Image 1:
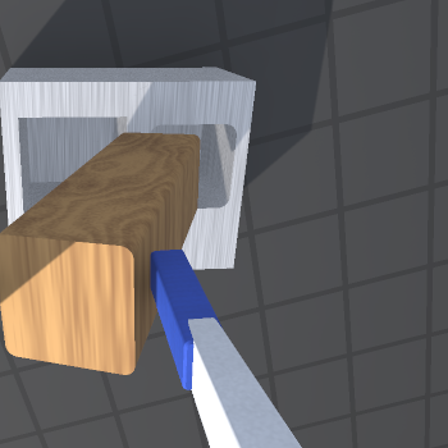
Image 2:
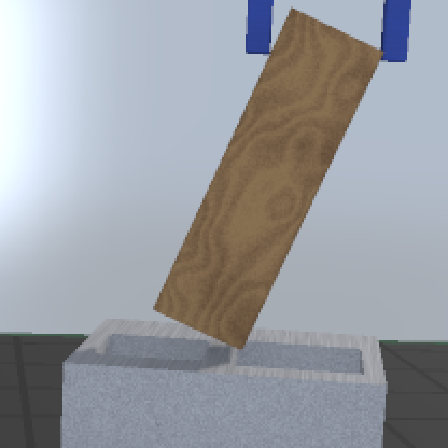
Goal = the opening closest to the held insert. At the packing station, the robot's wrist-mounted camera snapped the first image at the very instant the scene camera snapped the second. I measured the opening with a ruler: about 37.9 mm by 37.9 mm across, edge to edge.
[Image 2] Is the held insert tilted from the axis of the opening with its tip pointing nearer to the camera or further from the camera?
further
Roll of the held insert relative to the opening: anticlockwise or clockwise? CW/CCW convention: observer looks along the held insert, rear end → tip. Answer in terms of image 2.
anticlockwise
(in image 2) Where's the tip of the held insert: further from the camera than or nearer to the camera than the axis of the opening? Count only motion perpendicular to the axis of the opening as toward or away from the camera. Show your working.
Image 2: tip at (200, 321), opening at (153, 346)
Image 1: tip at (158, 173), opening at (190, 168)
Let g be the gap along the axis, d the offset away from image 2's camera, and s the offset to the right in image 2
s ≈ 15.9 mm
In image 2 it looks 9.5 mm out along the axis: 0.98 g + 0.2 d = 9.5
In image 1 it looks -6.9 mm out along the axis: 0.37 g + 0.75 d - 0.55 s = -6.9
Solving: g = 10.2 mm, d = -2.6 mm
Final answer: nearer
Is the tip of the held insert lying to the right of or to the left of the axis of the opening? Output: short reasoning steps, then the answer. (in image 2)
Tip at (200, 321), opening at (153, 346)
Gap along the axis ≈ 10.3 mm
Pushed straight in, it lands at (198, 350)
Its miss has a component of 45.6 px to the right
Scale that way ≈ 2.86 px/mm
Offset = 45.6 / 2.86 = 15.9 mm
Final answer: right
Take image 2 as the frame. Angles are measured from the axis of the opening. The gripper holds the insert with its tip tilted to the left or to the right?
The tip is tilted to the left.
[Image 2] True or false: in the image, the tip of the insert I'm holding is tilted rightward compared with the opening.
False
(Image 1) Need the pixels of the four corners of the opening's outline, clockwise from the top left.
(149, 124), (238, 124), (228, 207), (145, 209)
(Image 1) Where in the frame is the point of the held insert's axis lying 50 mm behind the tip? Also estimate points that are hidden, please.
(128, 215)
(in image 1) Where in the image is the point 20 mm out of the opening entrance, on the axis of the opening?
(202, 182)
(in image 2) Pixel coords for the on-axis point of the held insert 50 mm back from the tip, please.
(261, 190)
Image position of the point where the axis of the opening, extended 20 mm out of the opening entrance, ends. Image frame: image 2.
(155, 290)
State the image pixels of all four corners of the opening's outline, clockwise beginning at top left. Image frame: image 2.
(108, 333), (211, 340), (201, 361), (90, 353)
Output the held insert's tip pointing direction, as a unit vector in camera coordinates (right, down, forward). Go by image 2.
[-0.42, 0.89, 0.18]
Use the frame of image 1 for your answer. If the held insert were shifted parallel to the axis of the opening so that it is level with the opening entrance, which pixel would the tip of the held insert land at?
(154, 166)
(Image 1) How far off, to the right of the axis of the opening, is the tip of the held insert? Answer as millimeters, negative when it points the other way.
-16.1
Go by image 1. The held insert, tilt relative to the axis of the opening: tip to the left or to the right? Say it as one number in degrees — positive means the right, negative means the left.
22
